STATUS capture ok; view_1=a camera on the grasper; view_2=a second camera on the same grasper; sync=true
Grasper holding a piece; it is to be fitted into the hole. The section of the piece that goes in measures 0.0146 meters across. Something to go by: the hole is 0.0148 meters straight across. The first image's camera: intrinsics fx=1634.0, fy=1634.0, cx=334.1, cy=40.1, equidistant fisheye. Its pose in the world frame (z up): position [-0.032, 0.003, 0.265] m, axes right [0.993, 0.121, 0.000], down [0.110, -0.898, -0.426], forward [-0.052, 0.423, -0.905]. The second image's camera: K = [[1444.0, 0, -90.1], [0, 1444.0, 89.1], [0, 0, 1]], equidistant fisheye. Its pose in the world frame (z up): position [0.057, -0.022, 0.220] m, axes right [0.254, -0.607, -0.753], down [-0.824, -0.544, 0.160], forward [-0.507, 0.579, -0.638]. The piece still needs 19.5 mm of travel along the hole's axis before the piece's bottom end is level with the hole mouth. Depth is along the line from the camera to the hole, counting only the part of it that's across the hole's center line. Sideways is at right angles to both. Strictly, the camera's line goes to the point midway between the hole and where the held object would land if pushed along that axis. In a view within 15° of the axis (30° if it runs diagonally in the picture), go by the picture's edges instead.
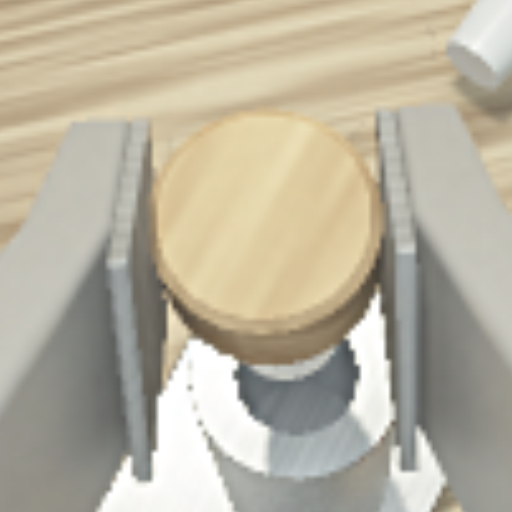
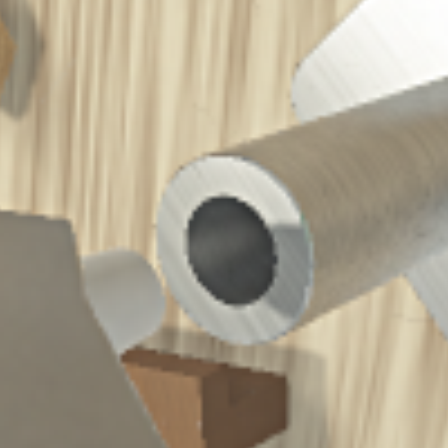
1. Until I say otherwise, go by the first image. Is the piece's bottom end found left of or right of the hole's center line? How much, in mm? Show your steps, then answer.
Tip at (286, 327), hole at (296, 374)
Gap along the axis ≈ 19.5 mm
Pushed straight in, it lands at (290, 370)
Its miss has a component of 6.0 px left
Scale that way ≈ 8.51 px/mm
Offset = 6.0 / 8.51 = 0.7 mm
Answer: left, 0.7 mm
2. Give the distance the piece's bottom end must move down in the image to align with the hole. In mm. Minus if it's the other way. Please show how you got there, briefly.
Tip at (286, 327), hole at (296, 374)
Gap along the axis ≈ 19.5 mm
Pushed straight in, it lands at (290, 370)
Its miss has a component of 3.5 px up in the image
Scale that way ≈ 8.22 px/mm
Offset = 3.5 / 8.22 = 0.4 mm
Answer: 0.4
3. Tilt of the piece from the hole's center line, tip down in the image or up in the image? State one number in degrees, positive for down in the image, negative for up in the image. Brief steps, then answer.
Tip at (286, 327)
30 mm back along its center line: (268, 239)
If it were straight, that would be at (276, 239)
The difference has a component of 0.5 px down in the image
At about 10.65 px/mm, that's 0.5 / 10.65 = 0.0 mm
Its rear end leans asin(0.0 / 30) = 0° that way
Answer: 0
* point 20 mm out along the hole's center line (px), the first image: (292, 330)
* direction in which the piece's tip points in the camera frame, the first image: [0.02, 0.42, 0.90]
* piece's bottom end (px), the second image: (128, 293)
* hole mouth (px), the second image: (230, 251)
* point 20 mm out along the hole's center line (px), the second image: (129, 291)
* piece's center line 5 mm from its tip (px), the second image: (100, 305)
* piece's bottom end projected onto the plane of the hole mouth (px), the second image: (226, 254)
